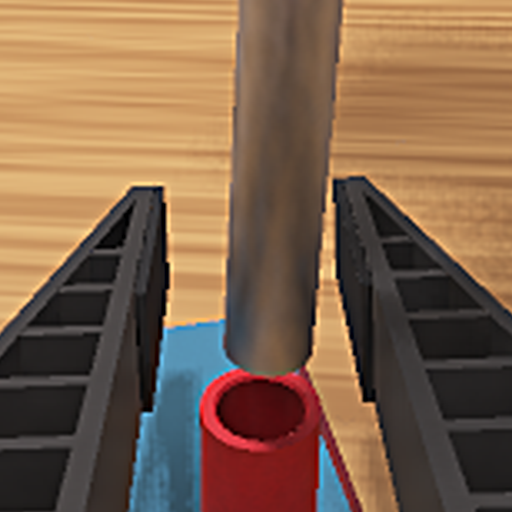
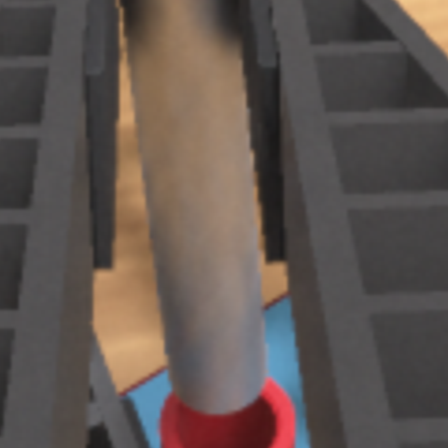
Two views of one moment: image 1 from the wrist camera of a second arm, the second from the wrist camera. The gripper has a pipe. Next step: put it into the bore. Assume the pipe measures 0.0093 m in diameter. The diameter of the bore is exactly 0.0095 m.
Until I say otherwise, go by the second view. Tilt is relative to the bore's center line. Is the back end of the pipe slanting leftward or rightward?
It slants leftward.

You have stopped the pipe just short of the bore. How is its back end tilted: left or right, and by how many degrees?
Left, 2.4°

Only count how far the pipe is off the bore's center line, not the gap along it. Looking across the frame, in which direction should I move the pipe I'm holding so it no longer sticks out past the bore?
To the right.

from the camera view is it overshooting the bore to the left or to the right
to the left

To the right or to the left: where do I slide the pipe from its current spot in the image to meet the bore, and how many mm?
To the right, 0.7 mm
